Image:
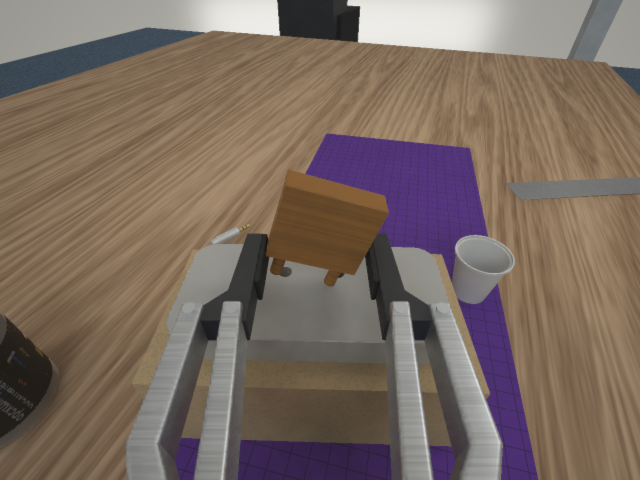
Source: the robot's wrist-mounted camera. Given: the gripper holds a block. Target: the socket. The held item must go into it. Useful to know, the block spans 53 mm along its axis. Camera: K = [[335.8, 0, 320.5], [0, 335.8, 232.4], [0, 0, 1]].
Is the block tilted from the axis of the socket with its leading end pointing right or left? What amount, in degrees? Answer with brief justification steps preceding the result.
Leading end at (302,277)
50 mm back along its center line: (336,196)
If it were straight, that would be at (298,192)
The difference has a component of 37.7 px right
At about 2.5 px/mm, that's 37.7 / 2.5 = 15.1 mm
Its upper end leans asin(15.1 / 50) = 18° that way, so its leading end points left
Final answer: 18° left
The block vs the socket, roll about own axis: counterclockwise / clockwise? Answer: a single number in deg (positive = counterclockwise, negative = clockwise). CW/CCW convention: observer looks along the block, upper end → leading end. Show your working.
Across its leading end, its midline runs from (269,270) to (334,283)
Matched to the socket, that would run from (269,269) to (334,284)
So it's rolled about 2° counterclockwise
Final answer: 2
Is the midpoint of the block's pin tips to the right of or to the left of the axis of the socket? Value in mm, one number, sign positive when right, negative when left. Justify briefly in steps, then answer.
Leading end at (302,277), socket at (311,272)
Gap along the axis ≈ 5.3 mm
Pushed straight in, it lands at (303,284)
Its miss has a component of 9.0 px left
Scale that way ≈ 1.95 px/mm
Offset = 9.0 / 1.95 = 4.6 mm
Final answer: -4.6
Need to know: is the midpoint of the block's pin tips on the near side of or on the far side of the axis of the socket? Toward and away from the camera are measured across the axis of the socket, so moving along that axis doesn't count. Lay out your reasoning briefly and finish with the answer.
Leading end at (302,277), socket at (311,272)
Gap along the axis ≈ 5.3 mm
Pushed straight in, it lands at (303,284)
Its miss has a component of 11.4 px to the near side
Scale that way ≈ 1.47 px/mm
Offset = 11.4 / 1.47 = 7.8 mm
Final answer: near side
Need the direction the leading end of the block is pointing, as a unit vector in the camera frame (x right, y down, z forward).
[-0.30, 0.73, 0.62]
